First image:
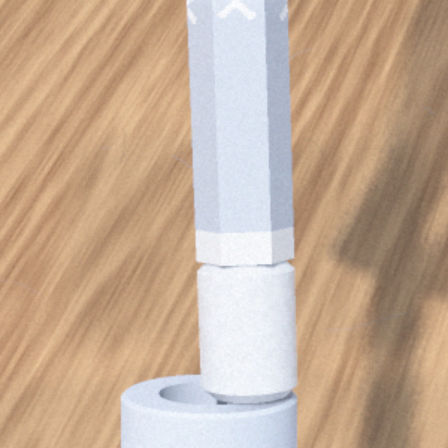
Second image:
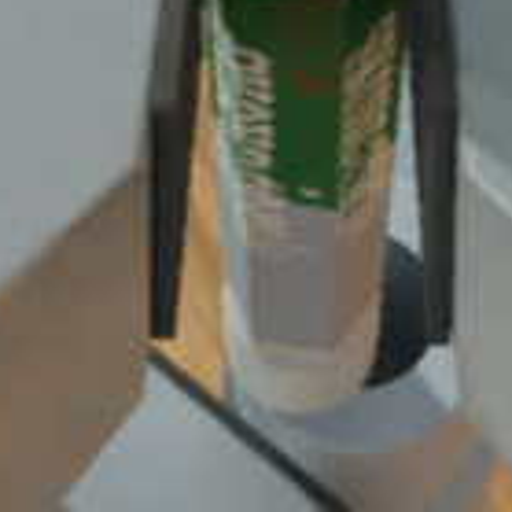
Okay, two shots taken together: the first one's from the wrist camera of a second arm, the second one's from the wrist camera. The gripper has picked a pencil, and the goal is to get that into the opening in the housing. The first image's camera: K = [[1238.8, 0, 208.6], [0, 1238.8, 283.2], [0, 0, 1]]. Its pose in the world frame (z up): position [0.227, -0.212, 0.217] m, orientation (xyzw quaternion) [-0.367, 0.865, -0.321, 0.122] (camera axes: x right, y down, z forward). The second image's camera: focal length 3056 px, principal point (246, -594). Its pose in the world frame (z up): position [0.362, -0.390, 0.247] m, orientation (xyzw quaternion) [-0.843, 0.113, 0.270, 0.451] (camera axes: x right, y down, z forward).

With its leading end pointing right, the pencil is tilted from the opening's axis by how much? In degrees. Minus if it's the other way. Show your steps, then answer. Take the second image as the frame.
Leading end at (301, 341)
50 mm back along its center line: (304, 100)
If it were straight, that would be at (277, 125)
The difference has a component of 26.9 px right
At about 20.56 px/mm, that's 26.9 / 20.56 = 1.3 mm
Its tail end leans asin(1.3 / 50) = 1° that way, so its leading end points left
Answer: -1

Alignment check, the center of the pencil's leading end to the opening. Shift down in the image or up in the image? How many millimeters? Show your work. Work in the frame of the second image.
Leading end at (301, 341), opening at (359, 308)
Gap along the axis ≈ 0.2 mm
Pushed straight in, it lands at (301, 342)
Its miss has a component of 33.4 px down in the image
Scale that way ≈ 16.2 px/mm
Offset = 33.4 / 16.2 = 2.1 mm
Answer: up, 2.1 mm

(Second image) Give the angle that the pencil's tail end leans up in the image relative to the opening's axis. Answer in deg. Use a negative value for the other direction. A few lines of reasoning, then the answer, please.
Leading end at (301, 341)
50 mm back along its center line: (304, 100)
If it were straight, that would be at (277, 125)
The difference has a component of 24.9 px up in the image
At about 20.33 px/mm, that's 24.9 / 20.33 = 1.2 mm
Its tail end leans asin(1.2 / 50) = 1° that way, so its leading end points down in the image
Answer: +1
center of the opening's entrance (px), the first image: (209, 392)
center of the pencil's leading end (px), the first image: (249, 394)
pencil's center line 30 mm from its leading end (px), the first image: (239, 81)
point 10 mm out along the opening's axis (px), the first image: (209, 292)
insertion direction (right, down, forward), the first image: [0.00, 0.99, 0.15]
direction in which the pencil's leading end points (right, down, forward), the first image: [0.04, 0.99, 0.14]
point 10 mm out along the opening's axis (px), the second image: (358, 272)
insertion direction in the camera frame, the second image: [0.04, 0.48, 0.88]
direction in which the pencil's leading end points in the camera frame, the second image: [0.01, 0.50, 0.87]
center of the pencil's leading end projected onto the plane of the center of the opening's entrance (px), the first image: (249, 396)
